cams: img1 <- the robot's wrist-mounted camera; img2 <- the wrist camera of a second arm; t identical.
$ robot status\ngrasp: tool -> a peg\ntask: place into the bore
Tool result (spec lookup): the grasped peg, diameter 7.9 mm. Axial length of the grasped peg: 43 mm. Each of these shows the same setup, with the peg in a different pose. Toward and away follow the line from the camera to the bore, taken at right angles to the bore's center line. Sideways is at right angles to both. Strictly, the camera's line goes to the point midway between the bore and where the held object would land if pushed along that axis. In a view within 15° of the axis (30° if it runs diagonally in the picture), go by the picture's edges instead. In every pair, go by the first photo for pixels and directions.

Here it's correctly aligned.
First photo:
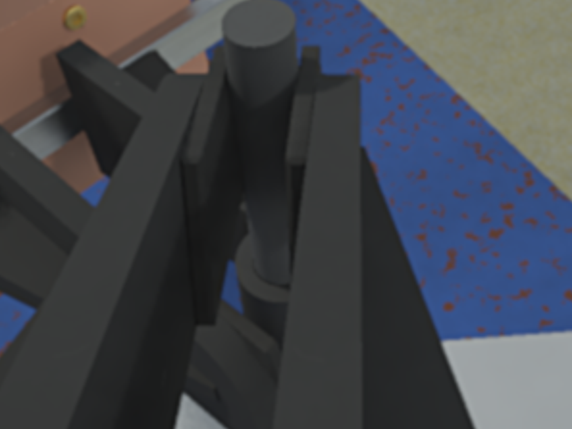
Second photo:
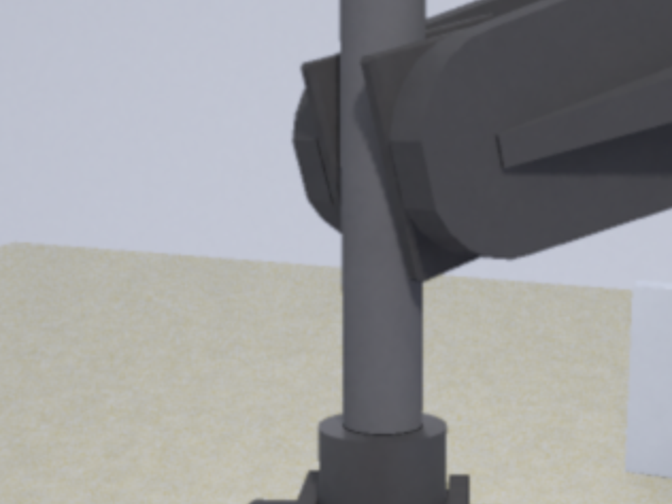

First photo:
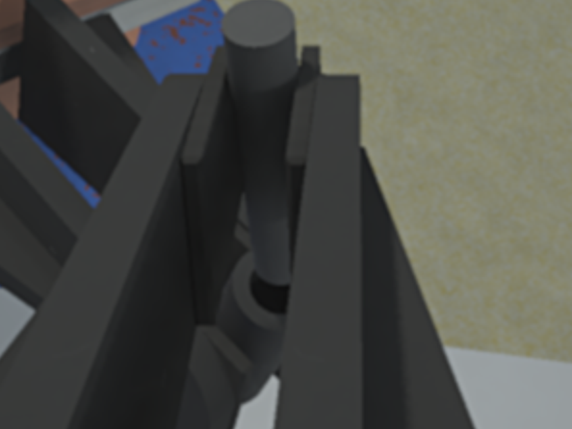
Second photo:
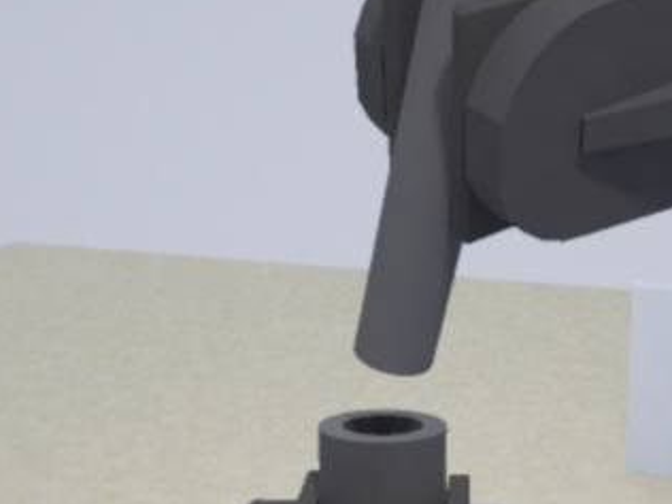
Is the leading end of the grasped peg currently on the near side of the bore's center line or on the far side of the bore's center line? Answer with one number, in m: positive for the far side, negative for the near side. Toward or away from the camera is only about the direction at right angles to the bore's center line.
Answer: -0.0008
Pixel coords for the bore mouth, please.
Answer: x=276, y=287
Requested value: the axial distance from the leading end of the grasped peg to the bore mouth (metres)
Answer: 0.0074 m
